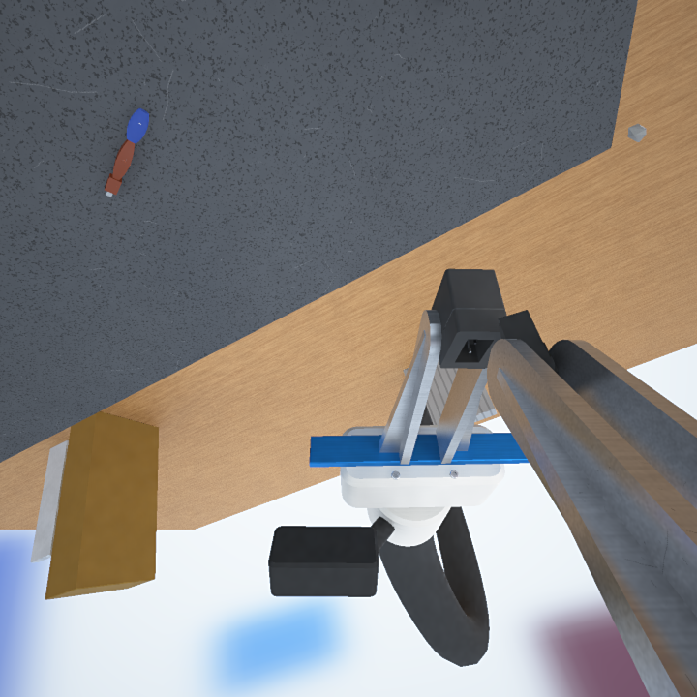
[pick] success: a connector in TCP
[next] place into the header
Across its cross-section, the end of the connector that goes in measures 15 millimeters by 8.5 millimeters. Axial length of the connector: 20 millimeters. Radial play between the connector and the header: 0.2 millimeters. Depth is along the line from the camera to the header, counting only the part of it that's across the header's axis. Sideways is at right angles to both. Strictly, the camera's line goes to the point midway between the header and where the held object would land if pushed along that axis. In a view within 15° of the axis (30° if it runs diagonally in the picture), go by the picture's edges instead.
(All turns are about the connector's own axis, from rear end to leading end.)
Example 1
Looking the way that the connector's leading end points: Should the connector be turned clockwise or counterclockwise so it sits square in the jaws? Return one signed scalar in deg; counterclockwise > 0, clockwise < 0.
-25
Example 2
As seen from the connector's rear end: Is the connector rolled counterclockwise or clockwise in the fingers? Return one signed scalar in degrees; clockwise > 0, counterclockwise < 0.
-25
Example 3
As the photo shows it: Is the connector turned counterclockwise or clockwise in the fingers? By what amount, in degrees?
counterclockwise, 25 deg
